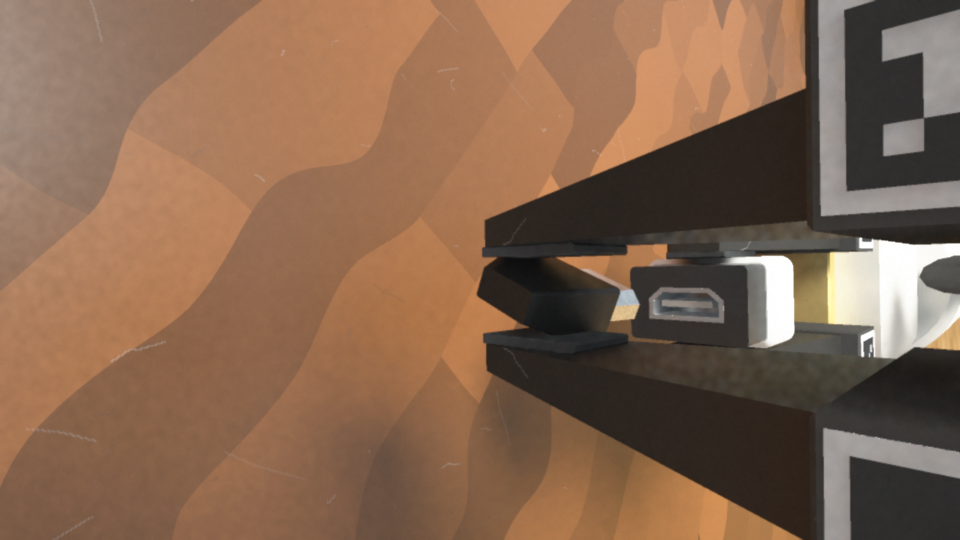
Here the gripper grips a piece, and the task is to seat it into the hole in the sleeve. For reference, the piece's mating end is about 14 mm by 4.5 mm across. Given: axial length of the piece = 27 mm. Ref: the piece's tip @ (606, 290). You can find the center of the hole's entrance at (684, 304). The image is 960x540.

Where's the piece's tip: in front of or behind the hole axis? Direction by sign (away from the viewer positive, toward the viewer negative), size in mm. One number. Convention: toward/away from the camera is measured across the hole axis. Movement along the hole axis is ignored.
0.4
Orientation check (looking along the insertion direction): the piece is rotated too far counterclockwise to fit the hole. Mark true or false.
False
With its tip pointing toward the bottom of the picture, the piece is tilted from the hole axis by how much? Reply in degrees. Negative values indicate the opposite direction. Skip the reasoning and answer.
2
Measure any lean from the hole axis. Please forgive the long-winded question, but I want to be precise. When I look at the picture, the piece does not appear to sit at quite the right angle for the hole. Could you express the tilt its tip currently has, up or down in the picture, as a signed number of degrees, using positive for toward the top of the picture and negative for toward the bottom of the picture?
-2°
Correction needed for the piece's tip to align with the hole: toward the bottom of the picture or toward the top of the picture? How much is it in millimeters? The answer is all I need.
Down, 4.6 mm
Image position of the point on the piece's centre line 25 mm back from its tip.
(512, 293)
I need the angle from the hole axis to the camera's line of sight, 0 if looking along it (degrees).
26 degrees
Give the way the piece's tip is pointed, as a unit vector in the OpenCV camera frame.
[0.72, 0.01, 0.69]
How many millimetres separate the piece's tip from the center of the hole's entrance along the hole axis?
28.1 mm
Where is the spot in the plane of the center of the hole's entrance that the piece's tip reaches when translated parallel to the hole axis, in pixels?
(679, 283)
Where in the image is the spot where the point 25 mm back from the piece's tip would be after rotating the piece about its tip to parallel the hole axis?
(512, 300)
